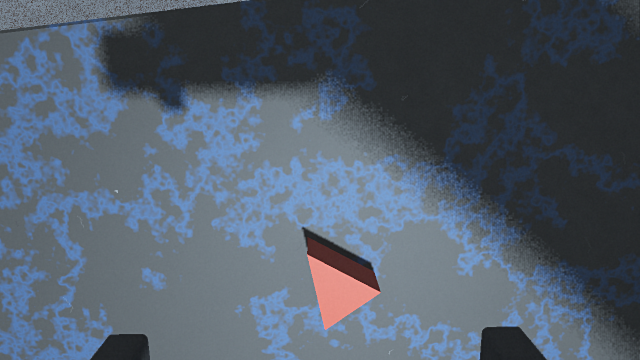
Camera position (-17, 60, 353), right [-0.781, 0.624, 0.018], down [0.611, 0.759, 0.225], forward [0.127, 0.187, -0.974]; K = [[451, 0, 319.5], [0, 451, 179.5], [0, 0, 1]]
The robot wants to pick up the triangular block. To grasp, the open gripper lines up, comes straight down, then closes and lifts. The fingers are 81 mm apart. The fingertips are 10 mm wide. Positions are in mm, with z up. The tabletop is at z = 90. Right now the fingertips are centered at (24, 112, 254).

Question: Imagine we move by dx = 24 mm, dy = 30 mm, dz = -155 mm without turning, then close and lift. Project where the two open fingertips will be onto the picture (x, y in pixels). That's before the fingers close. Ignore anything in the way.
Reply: (245, 257) and (380, 255)

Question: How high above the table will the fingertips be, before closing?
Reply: 10 mm

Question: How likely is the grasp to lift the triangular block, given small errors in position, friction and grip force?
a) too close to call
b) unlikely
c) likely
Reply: c

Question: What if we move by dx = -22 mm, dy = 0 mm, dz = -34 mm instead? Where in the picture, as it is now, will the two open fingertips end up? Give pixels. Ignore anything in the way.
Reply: (241, 251) and (499, 246)

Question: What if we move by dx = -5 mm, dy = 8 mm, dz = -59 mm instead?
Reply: (229, 268) and (445, 264)

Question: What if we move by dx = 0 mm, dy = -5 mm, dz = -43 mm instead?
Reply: (185, 270) and (426, 266)

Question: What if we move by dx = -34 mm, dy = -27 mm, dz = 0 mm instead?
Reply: (176, 188) and (535, 183)
